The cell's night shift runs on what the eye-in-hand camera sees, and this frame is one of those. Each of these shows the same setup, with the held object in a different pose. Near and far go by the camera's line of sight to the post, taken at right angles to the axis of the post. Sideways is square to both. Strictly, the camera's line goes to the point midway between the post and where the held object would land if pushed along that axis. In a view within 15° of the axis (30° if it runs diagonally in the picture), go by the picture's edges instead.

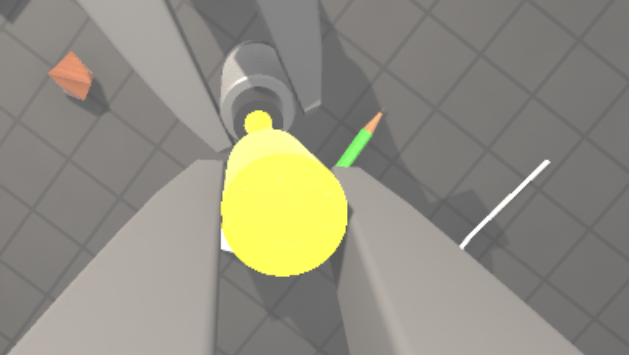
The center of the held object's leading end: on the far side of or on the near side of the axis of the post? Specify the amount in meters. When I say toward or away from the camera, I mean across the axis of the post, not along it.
0.0016 m to the far side

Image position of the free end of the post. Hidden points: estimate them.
[259, 132]

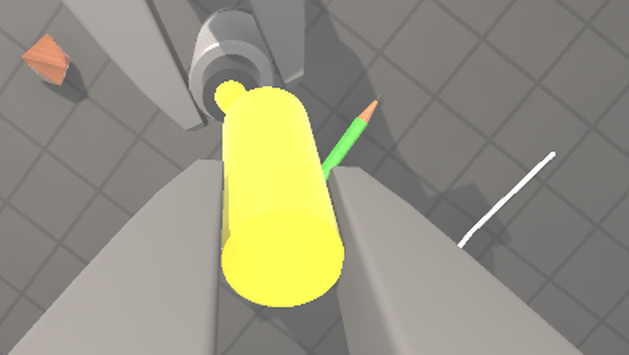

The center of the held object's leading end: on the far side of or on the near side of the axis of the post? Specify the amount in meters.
0.0055 m to the far side

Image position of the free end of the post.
[230, 105]

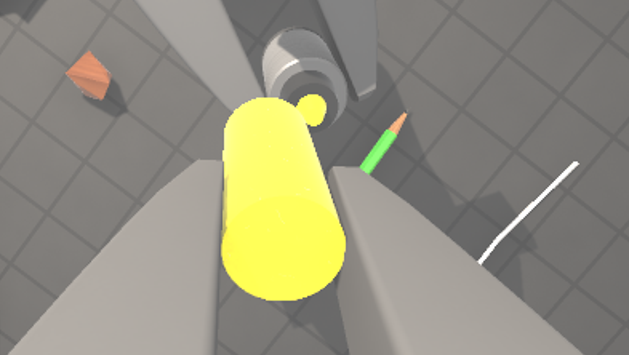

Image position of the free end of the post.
[314, 117]

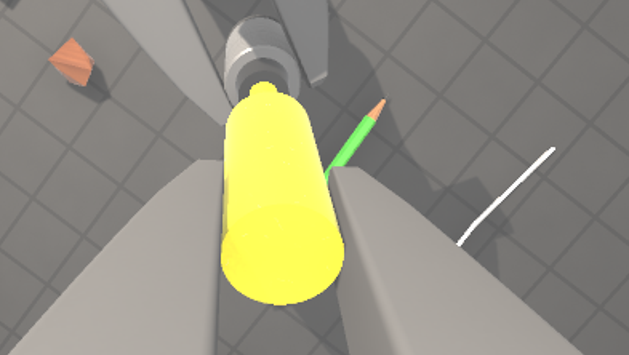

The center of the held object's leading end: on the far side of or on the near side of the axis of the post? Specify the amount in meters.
0.0000 m

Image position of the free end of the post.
[264, 103]

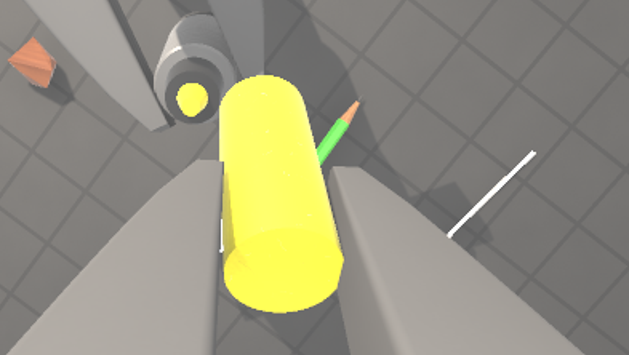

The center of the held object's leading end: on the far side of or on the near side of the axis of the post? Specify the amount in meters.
0.0006 m to the near side

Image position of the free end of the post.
[190, 106]

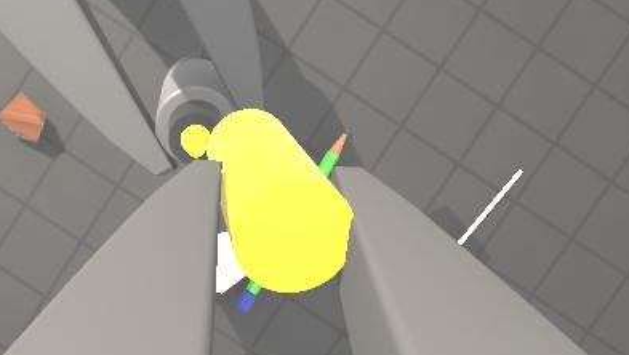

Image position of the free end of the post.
[196, 148]

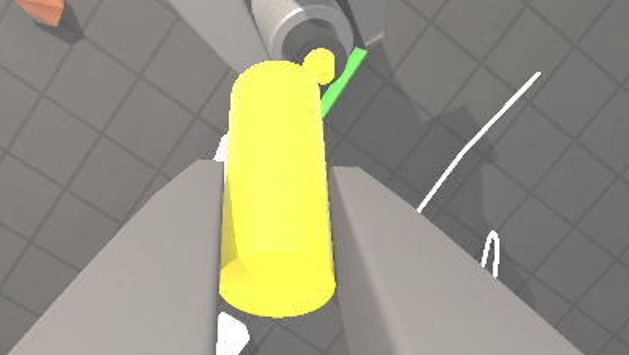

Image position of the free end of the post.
[324, 74]

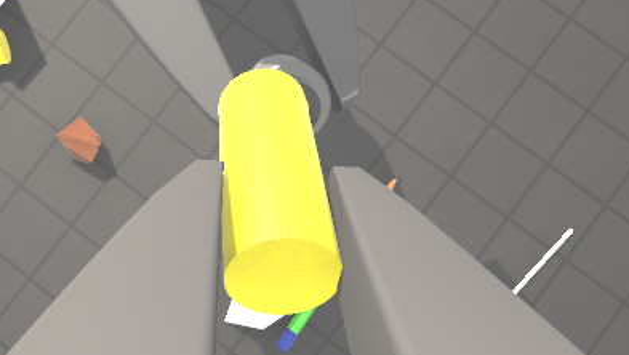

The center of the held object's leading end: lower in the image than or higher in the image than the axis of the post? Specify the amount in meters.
0.0030 m higher

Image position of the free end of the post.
[296, 113]
